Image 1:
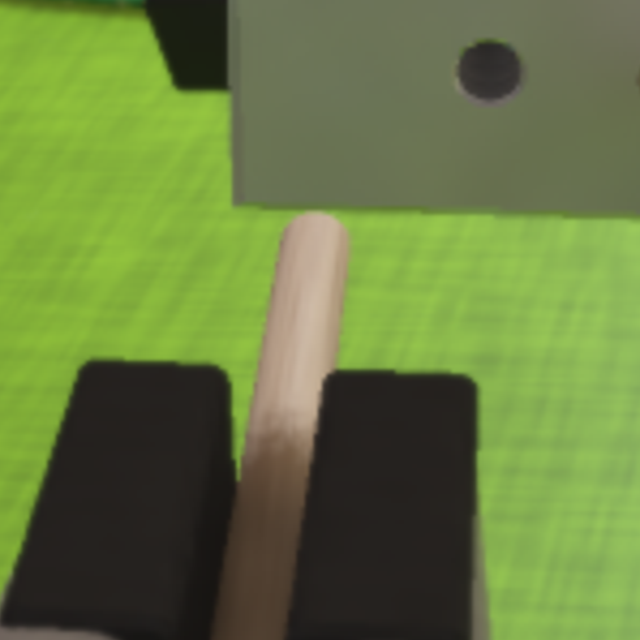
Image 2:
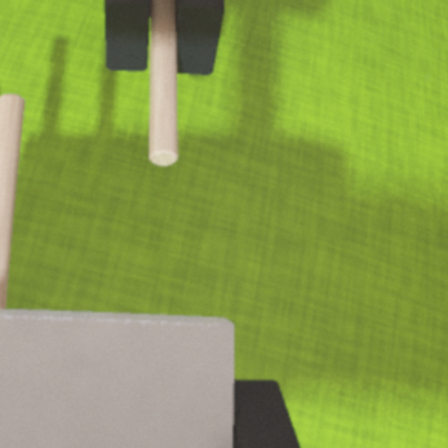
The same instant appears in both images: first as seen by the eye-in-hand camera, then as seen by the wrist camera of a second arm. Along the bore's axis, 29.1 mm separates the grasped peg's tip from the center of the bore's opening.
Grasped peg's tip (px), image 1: (316, 240)
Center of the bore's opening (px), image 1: (489, 73)
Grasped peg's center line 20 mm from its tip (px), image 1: (290, 415)
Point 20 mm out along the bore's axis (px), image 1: (486, 176)
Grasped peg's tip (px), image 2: (163, 159)
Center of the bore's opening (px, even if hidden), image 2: (85, 325)
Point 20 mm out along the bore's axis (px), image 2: (92, 204)
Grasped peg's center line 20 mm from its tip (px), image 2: (163, 66)
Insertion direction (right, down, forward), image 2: [-0.04, 0.99, -0.16]
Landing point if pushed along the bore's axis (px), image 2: (159, 330)
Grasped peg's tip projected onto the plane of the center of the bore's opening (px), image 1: (348, 80)
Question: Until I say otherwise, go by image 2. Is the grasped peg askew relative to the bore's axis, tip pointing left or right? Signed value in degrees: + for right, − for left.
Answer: +1
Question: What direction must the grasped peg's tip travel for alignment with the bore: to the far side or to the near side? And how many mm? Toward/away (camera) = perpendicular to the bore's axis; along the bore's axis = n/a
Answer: Near side, 0.9 mm
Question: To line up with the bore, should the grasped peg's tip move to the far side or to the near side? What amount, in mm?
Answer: Near side, 0.9 mm
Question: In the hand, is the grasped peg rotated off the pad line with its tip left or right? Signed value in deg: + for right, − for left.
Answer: +1
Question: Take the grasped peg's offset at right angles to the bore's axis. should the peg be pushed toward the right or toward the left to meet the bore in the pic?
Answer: toward the left
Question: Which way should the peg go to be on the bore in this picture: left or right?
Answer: left
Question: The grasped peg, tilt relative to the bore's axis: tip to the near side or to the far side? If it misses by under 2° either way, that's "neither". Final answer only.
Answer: Near side
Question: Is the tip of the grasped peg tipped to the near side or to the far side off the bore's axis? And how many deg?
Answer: Near side, 4°
